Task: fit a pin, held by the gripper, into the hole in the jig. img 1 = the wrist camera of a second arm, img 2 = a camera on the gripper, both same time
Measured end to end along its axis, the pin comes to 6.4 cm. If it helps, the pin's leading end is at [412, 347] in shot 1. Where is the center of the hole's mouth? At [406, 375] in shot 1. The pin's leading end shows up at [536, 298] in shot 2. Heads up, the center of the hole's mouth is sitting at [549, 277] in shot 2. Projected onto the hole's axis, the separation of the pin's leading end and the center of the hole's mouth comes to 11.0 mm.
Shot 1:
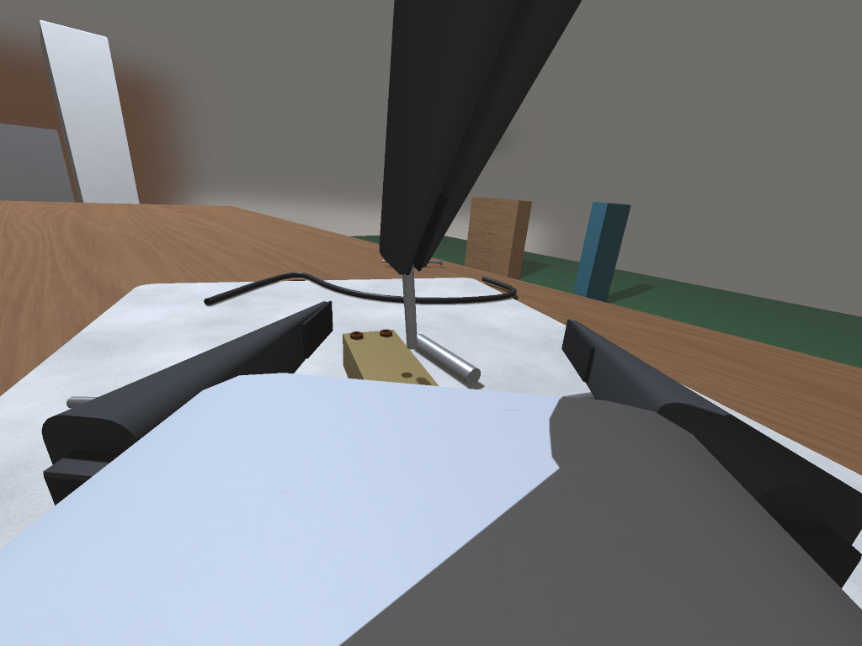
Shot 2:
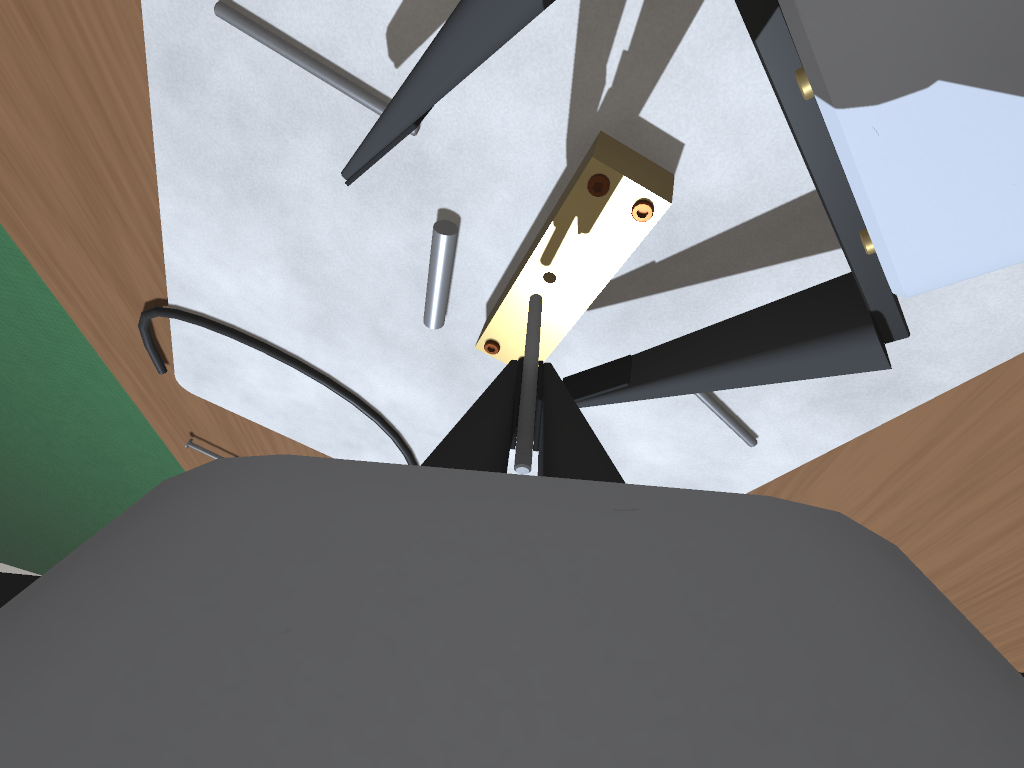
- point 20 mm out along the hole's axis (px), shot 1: [409, 326]
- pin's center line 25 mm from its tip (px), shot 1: [408, 285]
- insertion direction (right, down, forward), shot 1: [-0.08, 0.94, 0.35]
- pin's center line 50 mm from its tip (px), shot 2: [526, 424]
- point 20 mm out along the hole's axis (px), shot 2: [536, 317]
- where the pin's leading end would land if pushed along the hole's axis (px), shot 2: [543, 276]
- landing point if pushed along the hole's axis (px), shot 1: [410, 373]

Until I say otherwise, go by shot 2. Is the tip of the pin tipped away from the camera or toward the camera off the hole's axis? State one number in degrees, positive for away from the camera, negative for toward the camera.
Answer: 3

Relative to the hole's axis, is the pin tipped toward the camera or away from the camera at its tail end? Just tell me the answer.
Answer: toward

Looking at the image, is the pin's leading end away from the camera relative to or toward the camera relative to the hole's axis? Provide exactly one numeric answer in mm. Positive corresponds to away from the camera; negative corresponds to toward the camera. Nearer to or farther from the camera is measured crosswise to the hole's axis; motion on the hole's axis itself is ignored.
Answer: 0.5

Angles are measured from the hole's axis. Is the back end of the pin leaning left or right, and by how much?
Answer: Right, 9°

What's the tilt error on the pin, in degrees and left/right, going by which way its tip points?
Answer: 9° left

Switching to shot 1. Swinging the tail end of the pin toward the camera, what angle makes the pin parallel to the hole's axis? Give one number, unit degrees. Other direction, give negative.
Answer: -7
